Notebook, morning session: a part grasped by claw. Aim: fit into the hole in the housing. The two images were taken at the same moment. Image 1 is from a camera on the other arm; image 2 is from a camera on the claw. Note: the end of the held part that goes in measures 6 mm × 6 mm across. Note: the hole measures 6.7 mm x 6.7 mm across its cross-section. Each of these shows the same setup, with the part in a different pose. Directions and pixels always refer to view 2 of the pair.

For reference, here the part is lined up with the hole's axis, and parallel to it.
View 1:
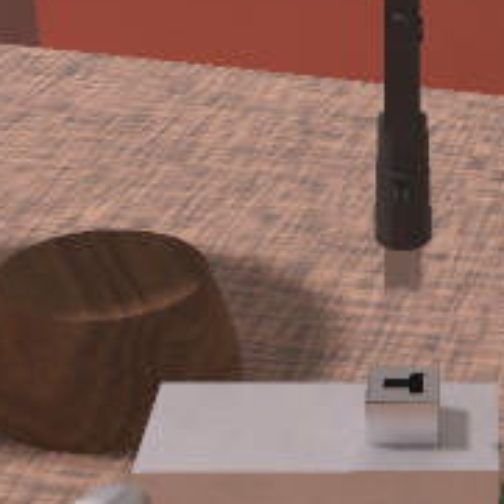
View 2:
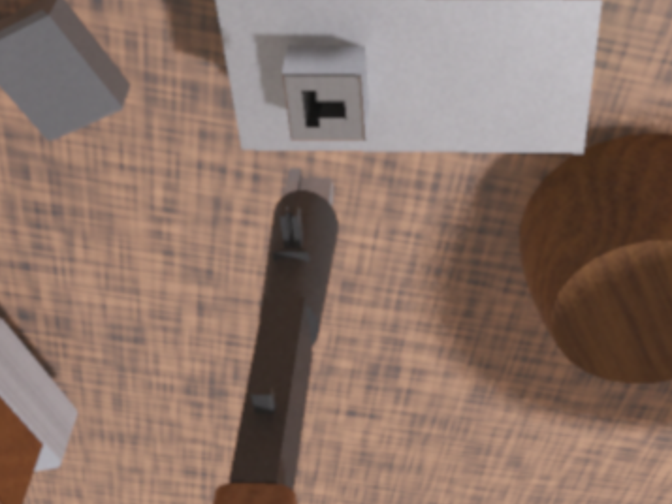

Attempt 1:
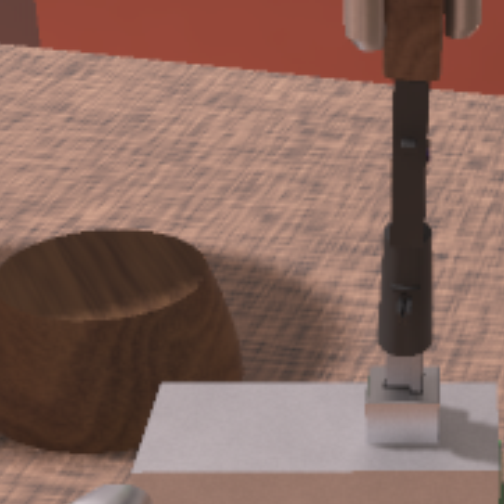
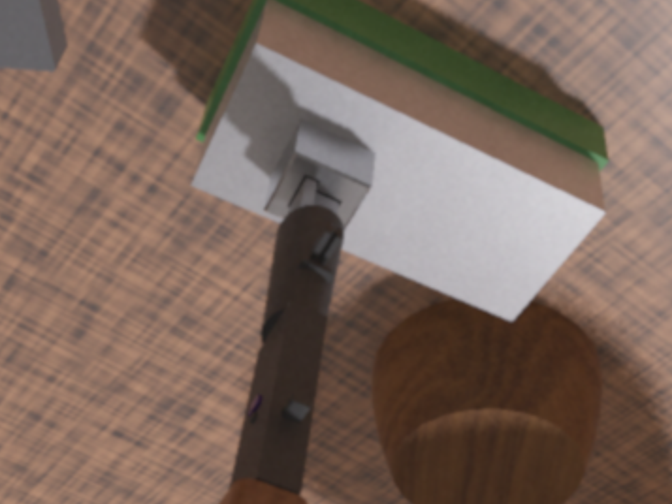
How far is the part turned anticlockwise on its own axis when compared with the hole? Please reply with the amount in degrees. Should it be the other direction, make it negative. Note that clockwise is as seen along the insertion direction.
-1
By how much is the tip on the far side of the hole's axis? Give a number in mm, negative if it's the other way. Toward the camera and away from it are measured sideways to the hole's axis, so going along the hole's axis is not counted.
-0.2

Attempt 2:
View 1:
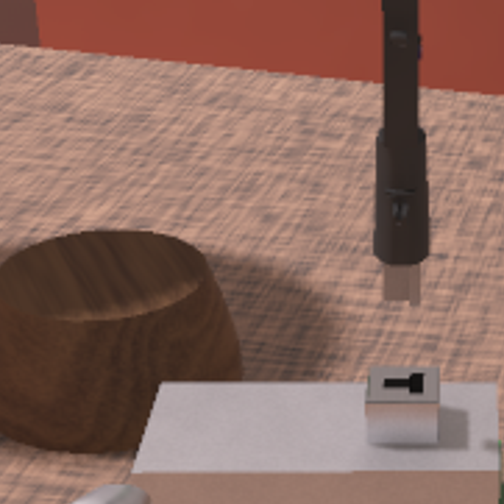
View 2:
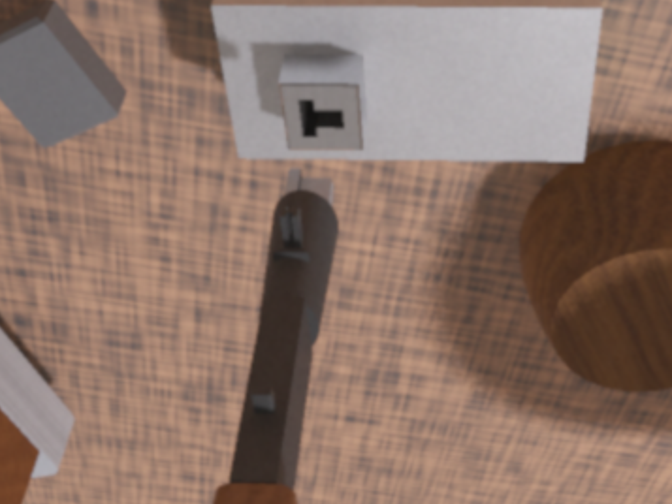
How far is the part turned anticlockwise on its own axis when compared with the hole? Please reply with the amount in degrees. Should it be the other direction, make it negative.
0
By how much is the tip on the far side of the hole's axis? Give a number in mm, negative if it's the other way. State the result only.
-0.1

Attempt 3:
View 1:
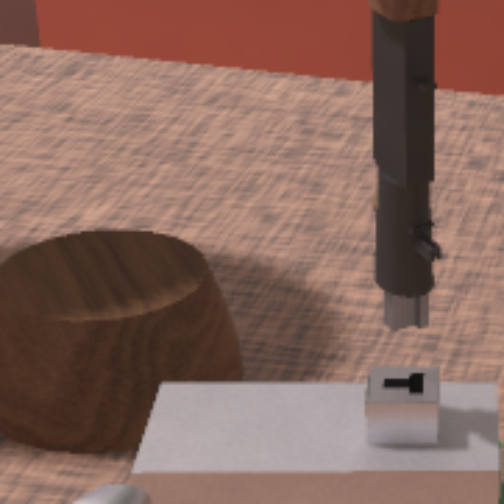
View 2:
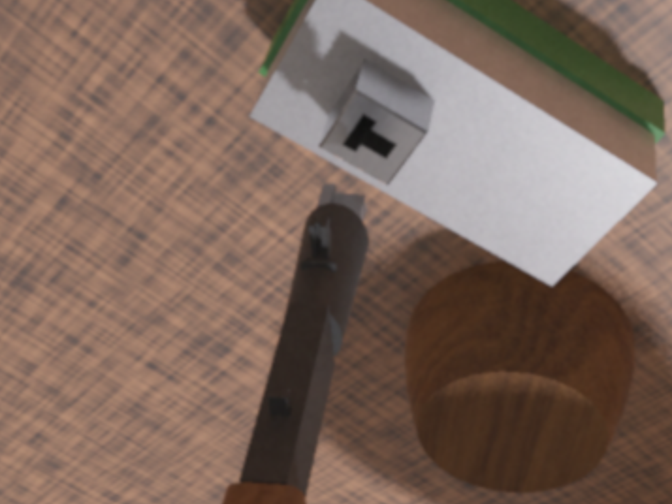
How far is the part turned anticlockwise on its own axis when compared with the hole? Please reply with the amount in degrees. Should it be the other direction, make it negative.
+32
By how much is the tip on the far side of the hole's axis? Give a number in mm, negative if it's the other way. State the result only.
+5.3

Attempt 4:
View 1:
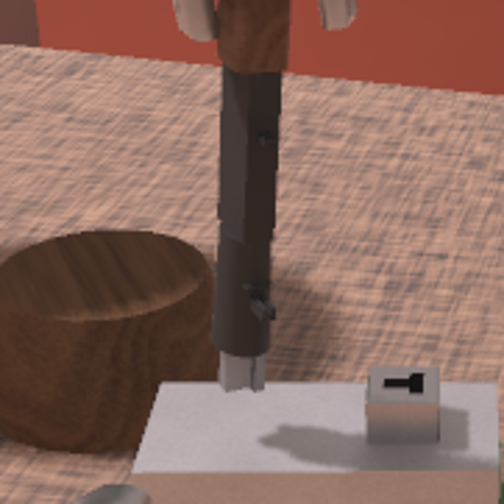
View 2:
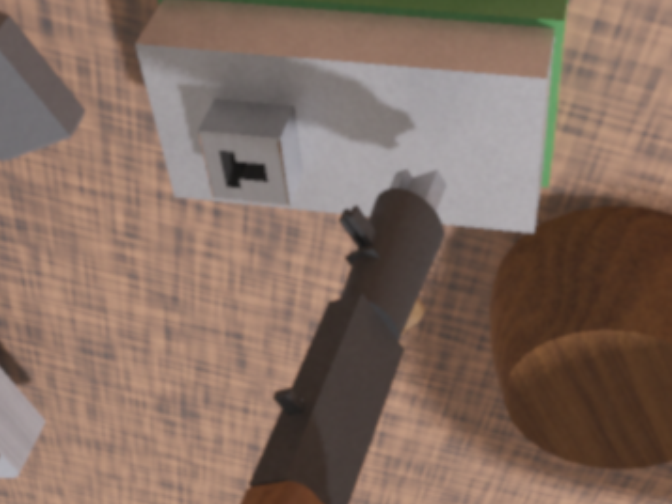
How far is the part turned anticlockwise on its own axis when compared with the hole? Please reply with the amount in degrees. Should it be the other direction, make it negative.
+30
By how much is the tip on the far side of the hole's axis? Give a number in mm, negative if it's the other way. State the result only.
-10.7
